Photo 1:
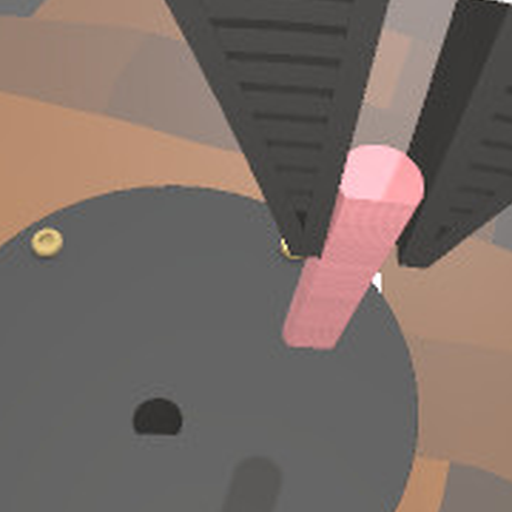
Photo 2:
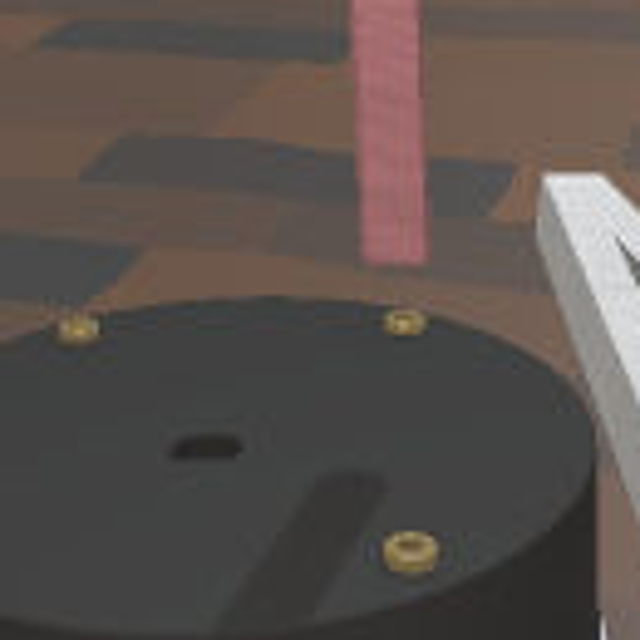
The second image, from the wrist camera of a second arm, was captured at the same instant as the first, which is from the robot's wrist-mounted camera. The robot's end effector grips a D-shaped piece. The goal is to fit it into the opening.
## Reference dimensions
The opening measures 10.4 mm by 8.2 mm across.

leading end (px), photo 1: (309, 333)
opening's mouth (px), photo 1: (157, 420)
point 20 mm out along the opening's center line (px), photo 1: (152, 386)
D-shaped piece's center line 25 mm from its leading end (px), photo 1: (331, 286)
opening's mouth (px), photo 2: (206, 449)
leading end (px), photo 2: (396, 254)
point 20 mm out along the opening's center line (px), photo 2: (196, 320)
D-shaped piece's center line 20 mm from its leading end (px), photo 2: (391, 127)
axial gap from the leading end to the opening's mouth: 26 mm
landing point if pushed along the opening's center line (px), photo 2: (403, 416)
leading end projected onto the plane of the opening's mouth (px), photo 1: (293, 382)
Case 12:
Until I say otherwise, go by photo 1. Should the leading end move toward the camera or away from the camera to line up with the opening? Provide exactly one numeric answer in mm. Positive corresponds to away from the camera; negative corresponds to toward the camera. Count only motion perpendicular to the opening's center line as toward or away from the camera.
-12
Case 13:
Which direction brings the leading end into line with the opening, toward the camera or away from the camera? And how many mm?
12 mm toward
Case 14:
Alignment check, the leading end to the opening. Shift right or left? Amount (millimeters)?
28 mm left
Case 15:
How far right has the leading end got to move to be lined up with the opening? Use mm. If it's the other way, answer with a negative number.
-28
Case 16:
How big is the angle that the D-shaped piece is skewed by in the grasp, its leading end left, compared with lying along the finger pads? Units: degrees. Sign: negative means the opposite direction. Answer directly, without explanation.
0
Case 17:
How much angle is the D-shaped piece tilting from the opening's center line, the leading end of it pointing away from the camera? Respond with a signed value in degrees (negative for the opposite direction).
+8
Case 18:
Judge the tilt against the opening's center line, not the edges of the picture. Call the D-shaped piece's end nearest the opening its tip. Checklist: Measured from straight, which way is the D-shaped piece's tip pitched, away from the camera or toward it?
The tip is pitched 8° away from the camera.
